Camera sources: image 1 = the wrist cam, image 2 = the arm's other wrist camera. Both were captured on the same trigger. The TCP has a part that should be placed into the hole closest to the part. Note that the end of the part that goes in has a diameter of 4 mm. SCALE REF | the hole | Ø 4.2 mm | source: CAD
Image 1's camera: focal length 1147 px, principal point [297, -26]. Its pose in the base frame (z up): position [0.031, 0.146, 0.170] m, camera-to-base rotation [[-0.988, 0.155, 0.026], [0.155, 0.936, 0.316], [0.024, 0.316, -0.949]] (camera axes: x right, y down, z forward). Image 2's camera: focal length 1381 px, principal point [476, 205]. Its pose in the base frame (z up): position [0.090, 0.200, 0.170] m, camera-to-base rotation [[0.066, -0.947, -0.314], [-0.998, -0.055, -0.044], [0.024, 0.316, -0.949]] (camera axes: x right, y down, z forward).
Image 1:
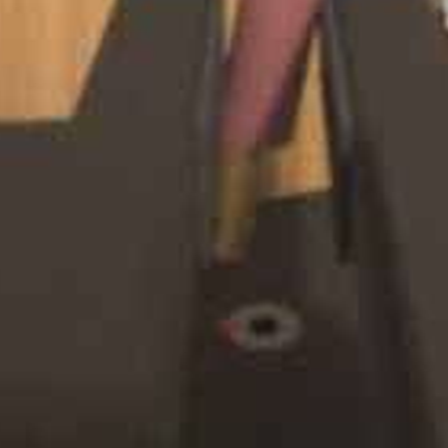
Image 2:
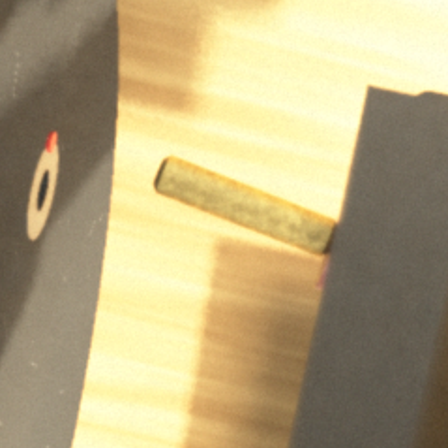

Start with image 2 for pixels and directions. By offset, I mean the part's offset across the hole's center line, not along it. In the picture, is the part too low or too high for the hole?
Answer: It's too high in the picture.
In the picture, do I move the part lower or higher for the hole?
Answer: Move it lower in the picture.
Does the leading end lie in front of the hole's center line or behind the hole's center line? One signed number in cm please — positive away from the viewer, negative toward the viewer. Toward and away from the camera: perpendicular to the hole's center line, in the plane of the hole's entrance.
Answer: -0.1
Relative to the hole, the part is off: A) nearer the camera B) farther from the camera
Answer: A
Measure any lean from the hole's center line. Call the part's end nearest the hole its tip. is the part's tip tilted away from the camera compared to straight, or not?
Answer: no
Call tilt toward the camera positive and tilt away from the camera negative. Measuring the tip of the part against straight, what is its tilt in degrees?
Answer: +4°
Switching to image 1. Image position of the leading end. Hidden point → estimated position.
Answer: [230, 256]
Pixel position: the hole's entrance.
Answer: [263, 326]
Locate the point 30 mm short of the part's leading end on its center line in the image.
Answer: [272, 40]
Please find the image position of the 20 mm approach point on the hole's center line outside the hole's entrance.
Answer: [262, 190]
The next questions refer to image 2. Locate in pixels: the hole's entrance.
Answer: [42, 190]
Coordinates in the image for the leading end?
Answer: [158, 171]
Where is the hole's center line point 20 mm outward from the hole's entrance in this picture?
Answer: [248, 231]
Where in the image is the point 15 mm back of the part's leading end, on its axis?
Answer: [304, 229]
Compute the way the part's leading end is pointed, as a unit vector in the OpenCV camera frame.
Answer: [-0.92, -0.37, -0.14]
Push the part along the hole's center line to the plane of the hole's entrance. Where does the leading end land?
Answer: [48, 149]
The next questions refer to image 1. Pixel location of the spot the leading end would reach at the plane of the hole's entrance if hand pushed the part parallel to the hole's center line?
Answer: [232, 326]
